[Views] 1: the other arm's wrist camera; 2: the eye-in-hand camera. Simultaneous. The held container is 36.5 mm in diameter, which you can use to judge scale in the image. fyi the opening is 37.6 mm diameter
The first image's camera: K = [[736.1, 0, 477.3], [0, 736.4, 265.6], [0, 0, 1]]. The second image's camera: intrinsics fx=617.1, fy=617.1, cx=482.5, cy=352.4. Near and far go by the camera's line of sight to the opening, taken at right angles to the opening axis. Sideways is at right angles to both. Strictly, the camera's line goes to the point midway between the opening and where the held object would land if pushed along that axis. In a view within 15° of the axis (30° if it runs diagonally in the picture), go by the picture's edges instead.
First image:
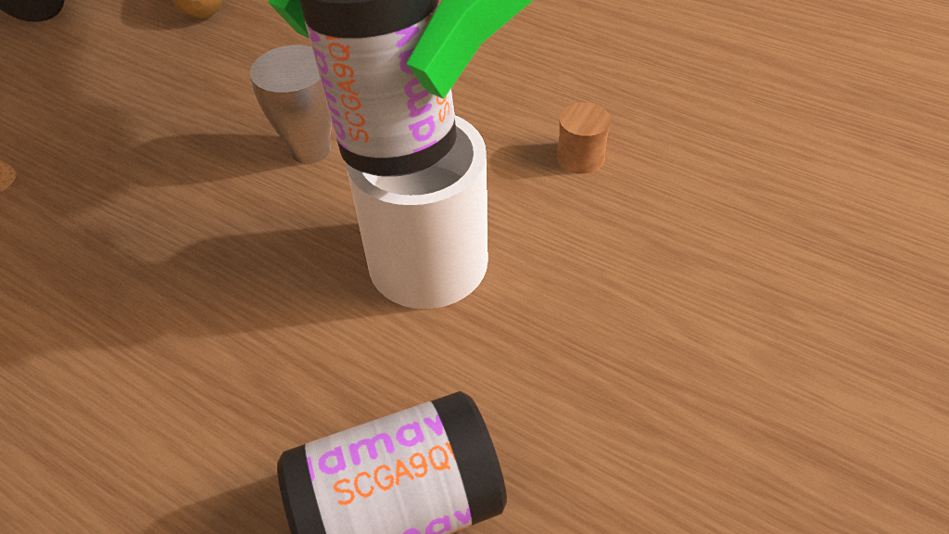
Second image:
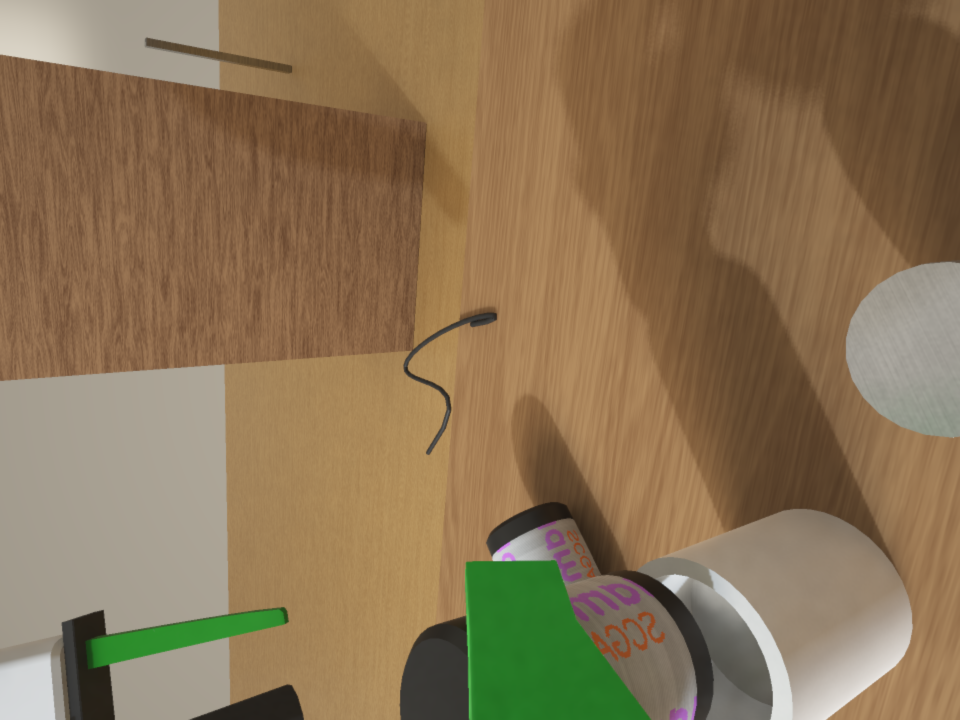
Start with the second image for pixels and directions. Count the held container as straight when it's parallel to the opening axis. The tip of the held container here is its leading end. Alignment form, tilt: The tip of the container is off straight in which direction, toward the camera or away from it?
The tip is off straight by 8° away from the camera.
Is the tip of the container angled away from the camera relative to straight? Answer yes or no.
yes
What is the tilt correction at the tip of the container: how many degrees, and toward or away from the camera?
8° toward the camera
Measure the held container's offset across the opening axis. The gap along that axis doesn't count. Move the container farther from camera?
No
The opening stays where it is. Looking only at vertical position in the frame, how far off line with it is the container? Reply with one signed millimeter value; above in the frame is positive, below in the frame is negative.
+6.0 mm
